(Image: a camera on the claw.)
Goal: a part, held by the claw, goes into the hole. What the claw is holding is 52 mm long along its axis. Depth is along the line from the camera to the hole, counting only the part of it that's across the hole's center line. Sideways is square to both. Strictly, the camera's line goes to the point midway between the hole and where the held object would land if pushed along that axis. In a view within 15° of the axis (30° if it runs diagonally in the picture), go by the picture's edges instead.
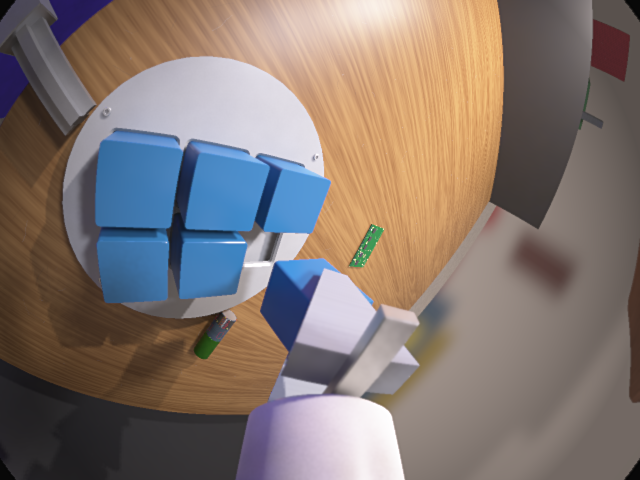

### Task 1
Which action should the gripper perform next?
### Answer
It's lined up and straight, so slide it straight in.
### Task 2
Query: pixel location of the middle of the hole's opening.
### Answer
[256, 243]
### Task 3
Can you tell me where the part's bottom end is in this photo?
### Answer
[292, 285]
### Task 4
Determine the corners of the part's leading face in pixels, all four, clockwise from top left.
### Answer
[274, 260], [325, 258], [306, 303], [258, 313]
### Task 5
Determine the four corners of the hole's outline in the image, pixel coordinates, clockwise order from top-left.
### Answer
[239, 218], [285, 221], [271, 264], [228, 266]
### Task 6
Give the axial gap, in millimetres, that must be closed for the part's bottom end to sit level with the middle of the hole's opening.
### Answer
62.1 mm
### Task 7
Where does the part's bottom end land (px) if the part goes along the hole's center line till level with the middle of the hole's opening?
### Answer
[256, 243]
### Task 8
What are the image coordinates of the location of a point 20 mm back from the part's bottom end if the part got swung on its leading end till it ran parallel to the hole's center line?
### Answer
[308, 302]
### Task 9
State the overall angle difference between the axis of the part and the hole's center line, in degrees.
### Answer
0 deg
